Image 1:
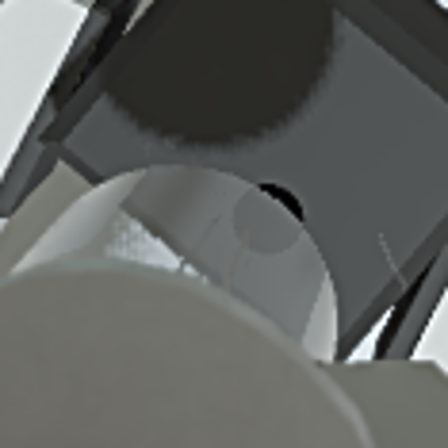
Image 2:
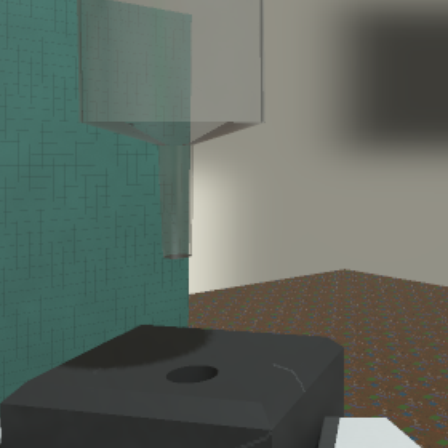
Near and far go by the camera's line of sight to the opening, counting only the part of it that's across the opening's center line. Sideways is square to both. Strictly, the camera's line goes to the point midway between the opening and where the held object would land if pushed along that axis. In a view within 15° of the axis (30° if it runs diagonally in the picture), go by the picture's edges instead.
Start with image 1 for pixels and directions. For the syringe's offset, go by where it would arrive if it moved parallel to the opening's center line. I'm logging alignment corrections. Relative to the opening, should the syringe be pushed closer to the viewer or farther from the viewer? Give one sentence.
It should be pushed farther from the viewer.

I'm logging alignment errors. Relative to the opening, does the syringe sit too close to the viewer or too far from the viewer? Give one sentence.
It sits too close to the viewer.

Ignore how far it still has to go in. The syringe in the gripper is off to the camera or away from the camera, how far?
To the camera, 3 mm.

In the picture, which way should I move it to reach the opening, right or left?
right

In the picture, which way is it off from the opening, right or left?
left

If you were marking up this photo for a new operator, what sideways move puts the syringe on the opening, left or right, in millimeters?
Right, 3 mm
